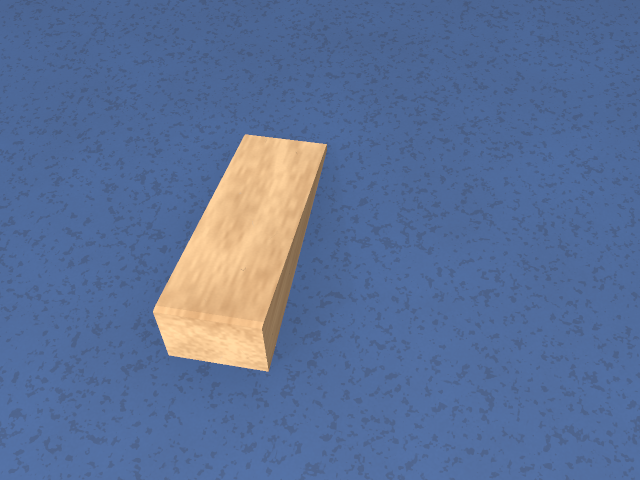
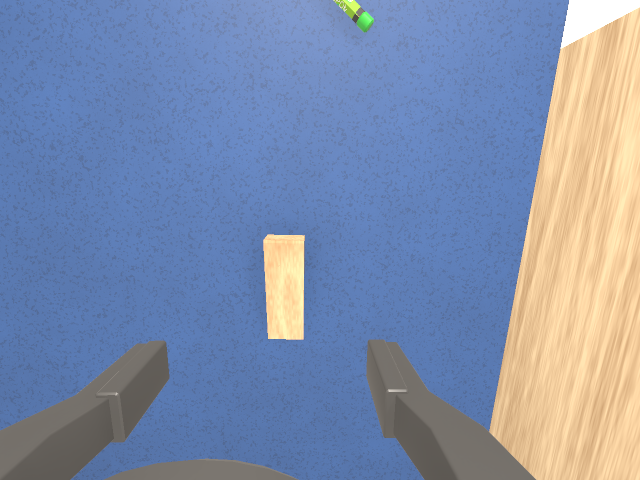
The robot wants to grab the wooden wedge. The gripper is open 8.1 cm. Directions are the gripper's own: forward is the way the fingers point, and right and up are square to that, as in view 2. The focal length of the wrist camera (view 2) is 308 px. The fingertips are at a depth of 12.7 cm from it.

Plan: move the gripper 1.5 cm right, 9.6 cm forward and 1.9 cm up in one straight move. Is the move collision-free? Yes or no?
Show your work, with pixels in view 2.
Path of the gripper's tip: [268, 359] to [307, 256]
Height above the table: 12.1 cm to 2.5 cm
Nothing is in the way.
Answer: Yes
